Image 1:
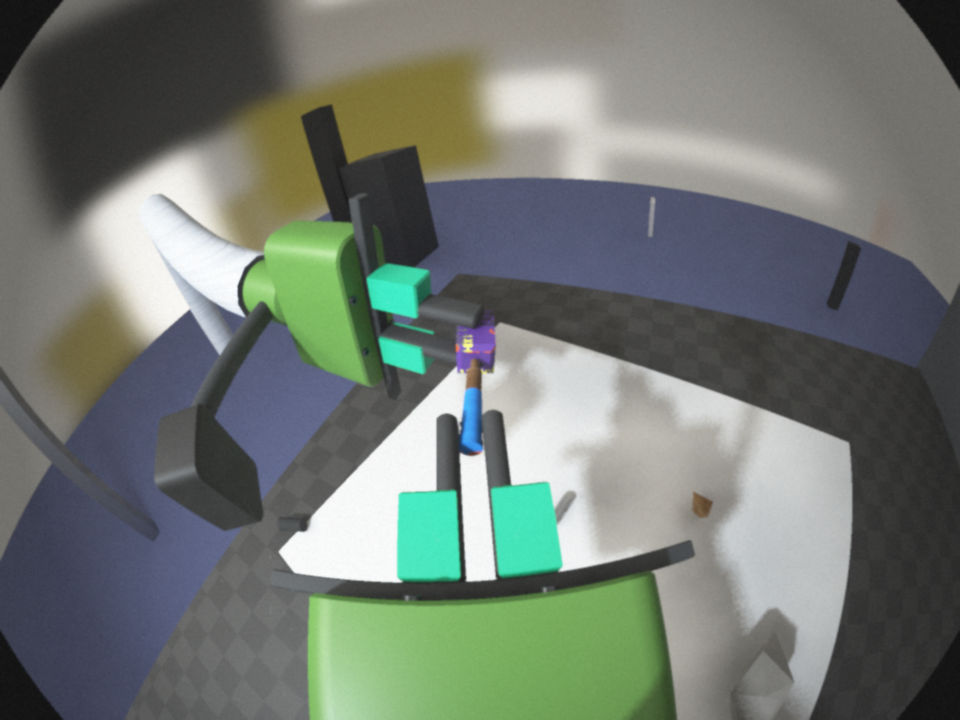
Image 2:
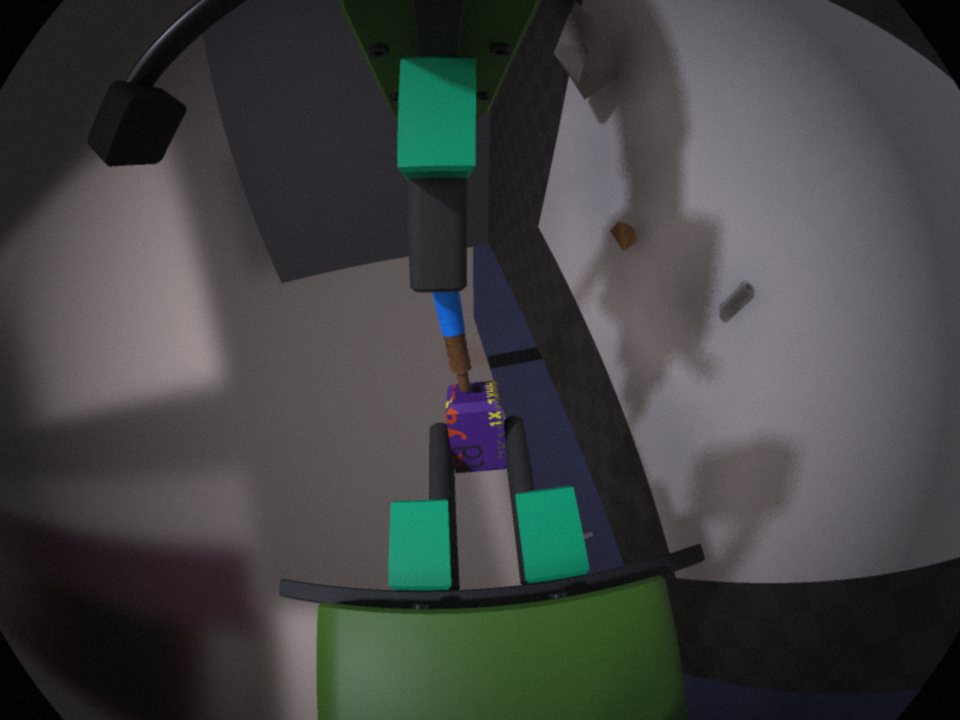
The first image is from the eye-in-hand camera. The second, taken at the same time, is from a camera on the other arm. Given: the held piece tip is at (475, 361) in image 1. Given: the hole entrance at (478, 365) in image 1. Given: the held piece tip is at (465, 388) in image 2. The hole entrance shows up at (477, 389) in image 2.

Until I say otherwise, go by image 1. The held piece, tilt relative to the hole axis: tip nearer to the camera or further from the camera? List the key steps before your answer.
If it were straight, the held piece would be seen about 43° from end-on
It's seen about 39° from end-on
Its back end leans 43 - 39 = 4° nearer to the camera, so its tip points further from the camera
Answer: further
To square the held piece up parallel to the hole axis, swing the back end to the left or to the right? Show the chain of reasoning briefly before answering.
Tip at (475, 361)
30 mm back along its center line: (472, 412)
If it were straight, that would be at (476, 415)
The difference has a component of 3.5 px to the left
At about 2.67 px/mm, that's 3.5 / 2.67 = 1.3 mm
Its back end leans asin(1.3 / 30) = 2° that way, so its tip points to the right
Answer: right
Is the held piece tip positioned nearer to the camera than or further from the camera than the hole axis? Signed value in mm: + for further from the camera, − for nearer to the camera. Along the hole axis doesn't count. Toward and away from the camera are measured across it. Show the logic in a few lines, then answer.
Image 1: tip at (475, 361), hole at (478, 365)
Image 2: tip at (465, 388), hole at (477, 389)
Let g be the gap along the axis, d the offset away from image 1's camera, and s the offset to the right in image 1
s ≈ -1.5 mm
In image 1 it looks -1.8 mm out along the axis: 0.69 g + 0.72 d + 0.01 s = -1.8
In image 2 it looks -4.0 mm across the axis (right is positive): 1.0 d - 0.01 s = -4.0
Solving: g = 1.6 mm, d = -4.0 mm
Answer: -4.0
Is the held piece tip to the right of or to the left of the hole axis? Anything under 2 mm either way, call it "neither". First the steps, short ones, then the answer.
Tip at (475, 361), hole at (478, 365)
Gap along the axis ≈ 1.7 mm
Pushed straight in, it lands at (475, 358)
Its miss has a component of 3.3 px to the left
Scale that way ≈ 2.25 px/mm
Offset = 3.3 / 2.25 = 1.5 mm
Answer: neither
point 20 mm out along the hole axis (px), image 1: (479, 399)
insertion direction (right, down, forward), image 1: [-0.02, -0.68, 0.73]
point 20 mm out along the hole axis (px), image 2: (471, 333)
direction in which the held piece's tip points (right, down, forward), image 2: [0.15, 0.87, 0.47]
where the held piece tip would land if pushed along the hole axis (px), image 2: (465, 393)
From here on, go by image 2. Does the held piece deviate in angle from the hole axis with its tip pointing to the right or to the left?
right
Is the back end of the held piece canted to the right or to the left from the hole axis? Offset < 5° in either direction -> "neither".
neither
